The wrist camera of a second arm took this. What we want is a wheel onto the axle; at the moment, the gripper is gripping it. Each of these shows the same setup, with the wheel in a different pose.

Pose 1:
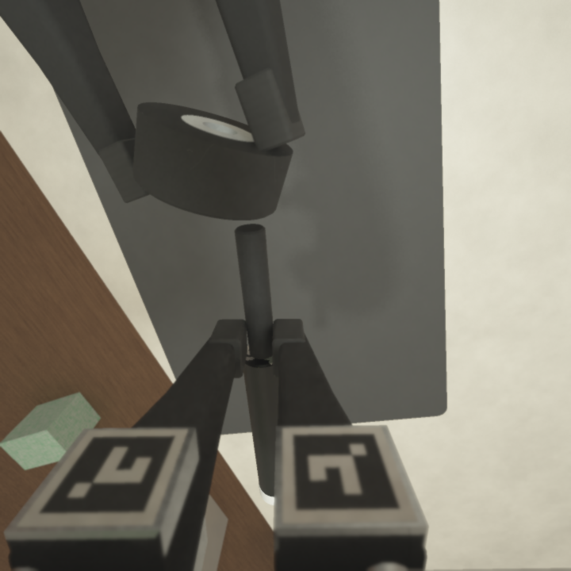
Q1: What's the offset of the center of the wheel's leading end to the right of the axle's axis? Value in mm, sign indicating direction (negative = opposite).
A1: -10
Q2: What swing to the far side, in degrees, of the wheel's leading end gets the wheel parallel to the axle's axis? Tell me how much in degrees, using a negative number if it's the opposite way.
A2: -8
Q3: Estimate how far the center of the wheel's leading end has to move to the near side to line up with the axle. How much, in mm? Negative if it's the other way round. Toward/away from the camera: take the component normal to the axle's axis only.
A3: 6
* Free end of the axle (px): (249, 227)
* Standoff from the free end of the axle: 10 mm

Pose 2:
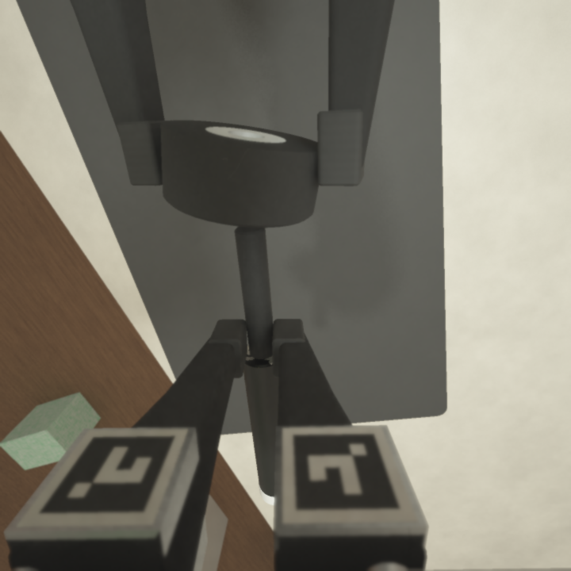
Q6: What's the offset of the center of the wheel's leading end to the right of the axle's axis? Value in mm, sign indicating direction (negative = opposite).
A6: -2
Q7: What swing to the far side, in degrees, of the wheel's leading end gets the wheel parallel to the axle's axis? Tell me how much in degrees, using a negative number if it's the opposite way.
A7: -4
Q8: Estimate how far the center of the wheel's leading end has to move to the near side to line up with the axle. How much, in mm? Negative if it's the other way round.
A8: -2
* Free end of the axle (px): (249, 227)
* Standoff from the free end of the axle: 8 mm

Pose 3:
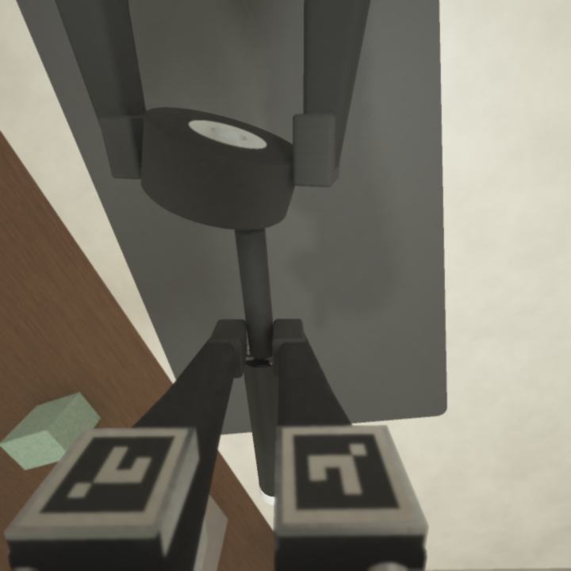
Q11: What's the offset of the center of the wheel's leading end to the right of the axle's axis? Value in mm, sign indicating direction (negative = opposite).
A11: -7
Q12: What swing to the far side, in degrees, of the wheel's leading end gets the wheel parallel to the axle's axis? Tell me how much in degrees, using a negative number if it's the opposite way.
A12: -11
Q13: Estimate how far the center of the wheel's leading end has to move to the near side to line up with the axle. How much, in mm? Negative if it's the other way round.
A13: 3
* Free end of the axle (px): (249, 227)
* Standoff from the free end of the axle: 9 mm

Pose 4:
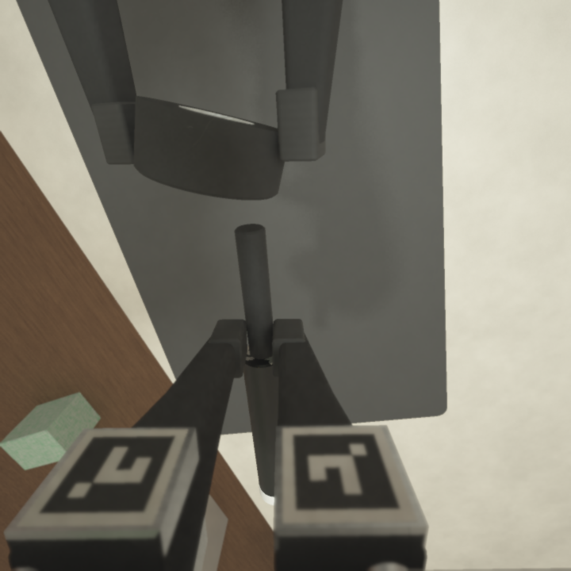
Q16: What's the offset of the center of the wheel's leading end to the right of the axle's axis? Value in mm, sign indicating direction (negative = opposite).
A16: -9
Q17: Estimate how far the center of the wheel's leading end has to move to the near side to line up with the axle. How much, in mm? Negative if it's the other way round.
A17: 7
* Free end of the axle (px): (249, 227)
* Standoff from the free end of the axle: 12 mm

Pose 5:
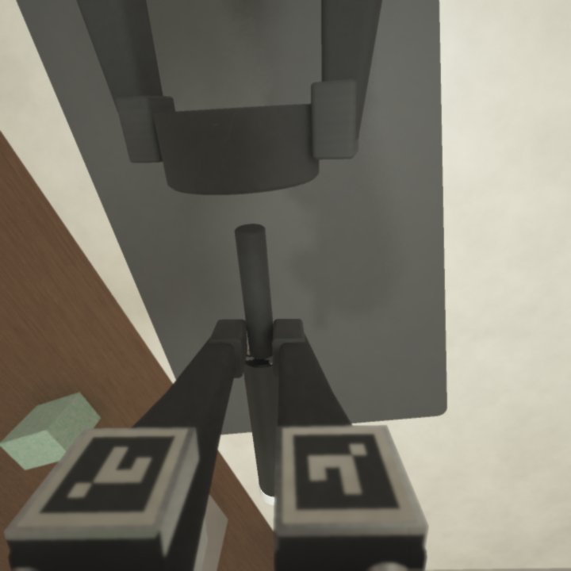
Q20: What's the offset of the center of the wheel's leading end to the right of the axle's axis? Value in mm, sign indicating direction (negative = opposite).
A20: 0
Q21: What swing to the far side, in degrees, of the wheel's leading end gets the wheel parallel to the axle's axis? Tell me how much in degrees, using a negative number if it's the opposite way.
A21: 0
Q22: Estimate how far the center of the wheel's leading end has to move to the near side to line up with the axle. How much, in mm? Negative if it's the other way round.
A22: 0
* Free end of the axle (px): (249, 227)
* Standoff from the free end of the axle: 13 mm

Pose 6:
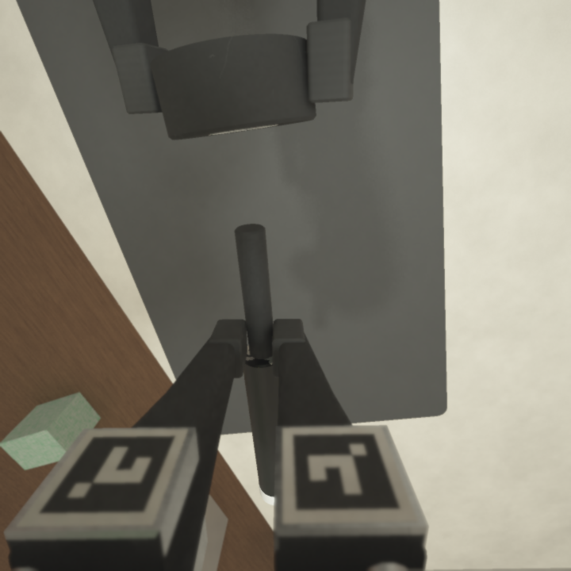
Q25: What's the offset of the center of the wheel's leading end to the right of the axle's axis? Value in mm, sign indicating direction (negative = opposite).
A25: 1
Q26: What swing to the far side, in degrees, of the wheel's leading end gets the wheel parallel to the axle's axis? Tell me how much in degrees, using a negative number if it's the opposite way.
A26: 4
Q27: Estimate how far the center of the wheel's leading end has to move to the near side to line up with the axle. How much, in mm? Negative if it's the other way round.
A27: 7
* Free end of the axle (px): (249, 227)
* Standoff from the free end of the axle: 24 mm
